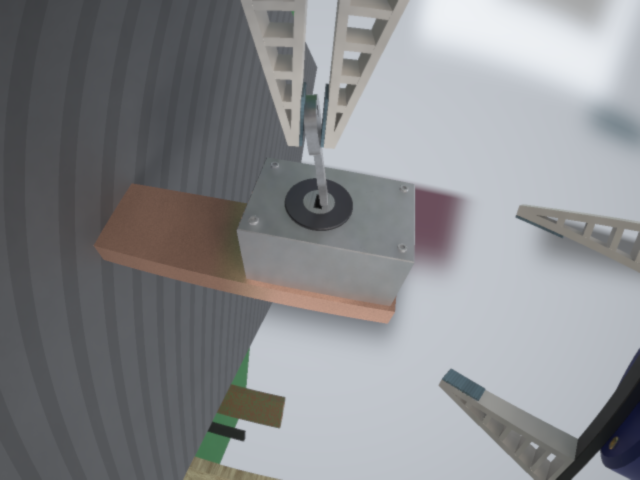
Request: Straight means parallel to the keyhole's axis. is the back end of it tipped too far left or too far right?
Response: left
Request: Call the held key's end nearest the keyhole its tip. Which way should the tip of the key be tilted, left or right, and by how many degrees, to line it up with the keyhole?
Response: Left, 10 degrees
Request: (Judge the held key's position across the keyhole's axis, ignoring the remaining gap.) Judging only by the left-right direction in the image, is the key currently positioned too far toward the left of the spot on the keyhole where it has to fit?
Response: No
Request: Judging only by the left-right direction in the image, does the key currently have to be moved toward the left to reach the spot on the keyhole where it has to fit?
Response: Yes
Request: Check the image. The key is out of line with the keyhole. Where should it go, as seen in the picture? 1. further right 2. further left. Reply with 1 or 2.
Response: 2
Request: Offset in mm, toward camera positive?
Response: 1.9 mm
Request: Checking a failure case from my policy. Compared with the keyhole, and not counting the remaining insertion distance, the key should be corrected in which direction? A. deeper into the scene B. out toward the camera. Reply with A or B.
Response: A
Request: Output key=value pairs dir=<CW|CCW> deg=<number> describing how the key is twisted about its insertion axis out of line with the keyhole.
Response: dir=CCW deg=8
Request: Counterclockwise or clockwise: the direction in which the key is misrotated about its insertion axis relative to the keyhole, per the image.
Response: counterclockwise
